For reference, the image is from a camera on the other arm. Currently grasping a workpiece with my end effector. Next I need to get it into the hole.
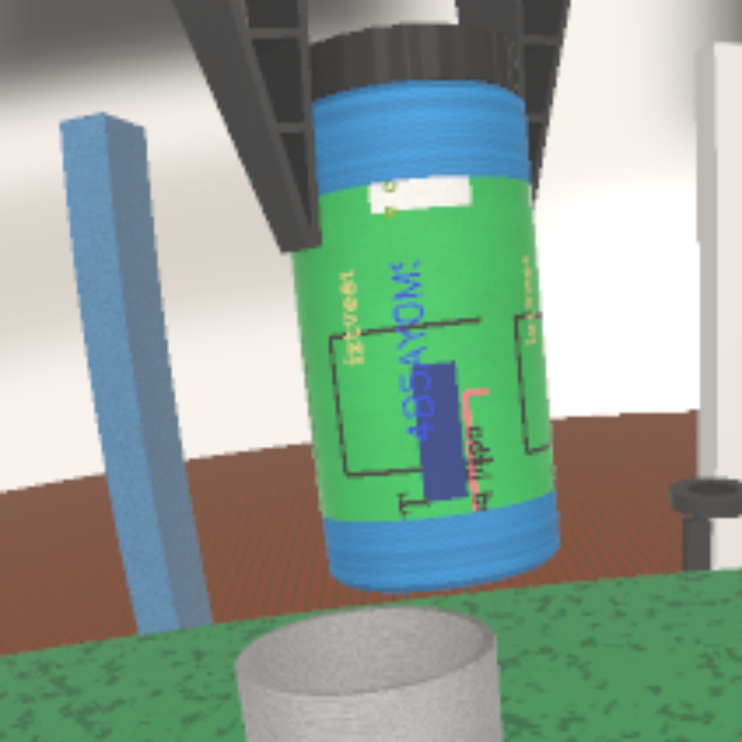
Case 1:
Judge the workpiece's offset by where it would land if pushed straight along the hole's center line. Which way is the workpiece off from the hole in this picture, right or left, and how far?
Right, 19 mm
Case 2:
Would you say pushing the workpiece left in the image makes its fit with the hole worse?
No
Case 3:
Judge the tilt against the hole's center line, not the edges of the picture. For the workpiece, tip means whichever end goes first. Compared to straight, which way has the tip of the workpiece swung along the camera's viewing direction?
Toward the camera
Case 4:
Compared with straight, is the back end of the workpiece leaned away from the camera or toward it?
Away from the camera
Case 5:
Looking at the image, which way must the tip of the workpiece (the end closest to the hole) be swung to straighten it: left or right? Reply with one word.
left
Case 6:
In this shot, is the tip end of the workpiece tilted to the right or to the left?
It's tilted to the right.
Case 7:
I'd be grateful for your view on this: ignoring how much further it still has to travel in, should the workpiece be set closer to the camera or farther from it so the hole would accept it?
closer
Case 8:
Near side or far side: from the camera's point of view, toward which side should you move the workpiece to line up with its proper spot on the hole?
Near side
